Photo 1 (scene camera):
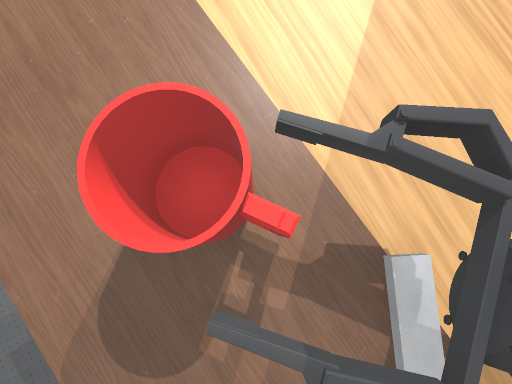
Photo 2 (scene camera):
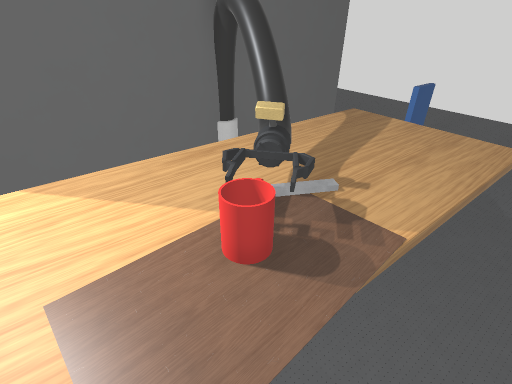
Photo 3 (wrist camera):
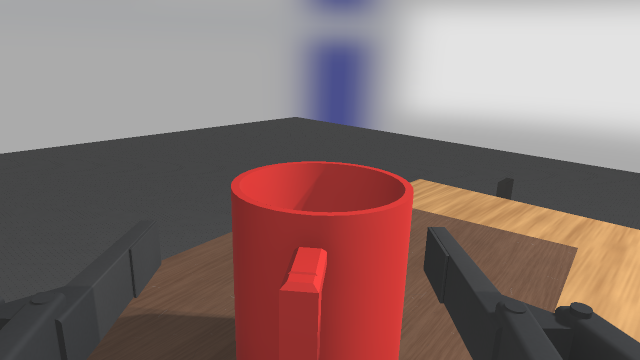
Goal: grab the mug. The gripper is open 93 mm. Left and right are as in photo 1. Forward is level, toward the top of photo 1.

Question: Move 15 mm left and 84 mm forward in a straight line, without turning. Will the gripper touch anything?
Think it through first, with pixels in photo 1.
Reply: Path of the gripper's tip: (245, 216) to (217, 51)
Height above the table: 87 mm to 87 mm
After 33 mm, a finger hits the mug at (199, 243).
Answer: Yes.
